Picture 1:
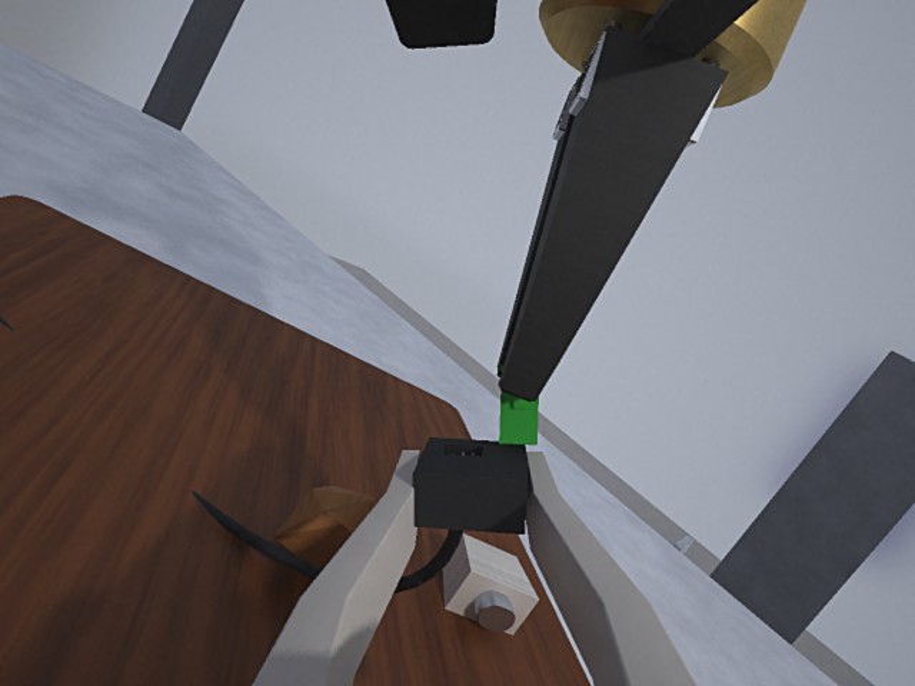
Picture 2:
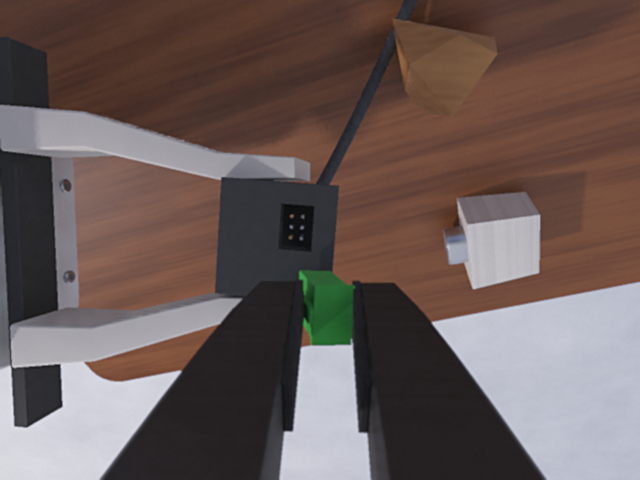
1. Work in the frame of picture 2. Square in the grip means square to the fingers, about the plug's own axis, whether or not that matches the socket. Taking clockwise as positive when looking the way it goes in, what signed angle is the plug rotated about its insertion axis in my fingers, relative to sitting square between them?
2.3°
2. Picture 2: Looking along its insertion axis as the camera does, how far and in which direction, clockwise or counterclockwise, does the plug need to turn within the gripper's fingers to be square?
It needs to turn 2.3° counterclockwise in the fingers.
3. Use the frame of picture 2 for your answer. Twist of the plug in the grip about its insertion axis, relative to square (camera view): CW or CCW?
CW
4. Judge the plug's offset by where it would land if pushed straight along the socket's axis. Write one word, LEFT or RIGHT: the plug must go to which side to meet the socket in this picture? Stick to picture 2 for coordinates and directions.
LEFT
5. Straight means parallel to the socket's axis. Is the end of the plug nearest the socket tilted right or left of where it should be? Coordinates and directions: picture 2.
left
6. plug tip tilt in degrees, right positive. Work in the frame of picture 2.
-11.3
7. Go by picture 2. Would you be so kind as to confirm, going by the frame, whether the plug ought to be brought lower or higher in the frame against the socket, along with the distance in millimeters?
Higher, 17.6 mm
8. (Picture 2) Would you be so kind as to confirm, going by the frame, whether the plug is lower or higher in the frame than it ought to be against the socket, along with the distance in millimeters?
Lower, 17.6 mm
